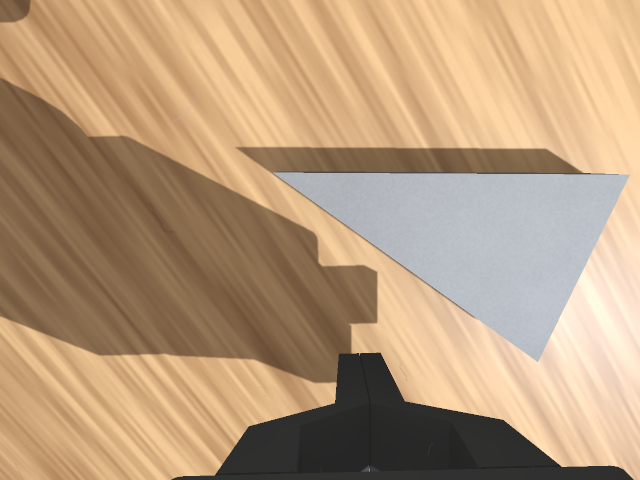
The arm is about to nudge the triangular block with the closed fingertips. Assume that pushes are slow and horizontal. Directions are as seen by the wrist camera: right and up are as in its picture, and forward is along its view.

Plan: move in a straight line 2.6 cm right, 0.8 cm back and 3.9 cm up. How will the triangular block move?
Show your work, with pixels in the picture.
The push goes from (359, 383) to (460, 250).
In the picture, it goes mostly up.
The center of mass is at (469, 235).
The push's line passes through the center of mass.
Pushing up, through the center of mass, slides it with almost no turn.
Answer: It slides along with almost no turn.
